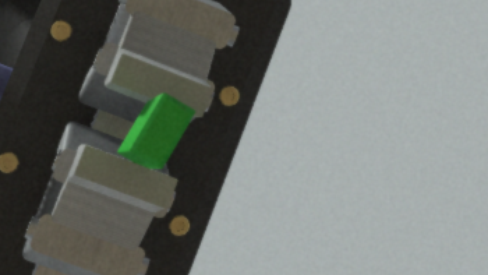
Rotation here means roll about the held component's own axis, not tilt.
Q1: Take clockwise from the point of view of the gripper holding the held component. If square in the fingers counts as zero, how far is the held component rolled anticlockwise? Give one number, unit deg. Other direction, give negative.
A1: 9.5
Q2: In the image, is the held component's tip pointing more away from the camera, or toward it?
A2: toward
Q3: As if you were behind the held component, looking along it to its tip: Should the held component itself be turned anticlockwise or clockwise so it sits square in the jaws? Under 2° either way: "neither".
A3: clockwise
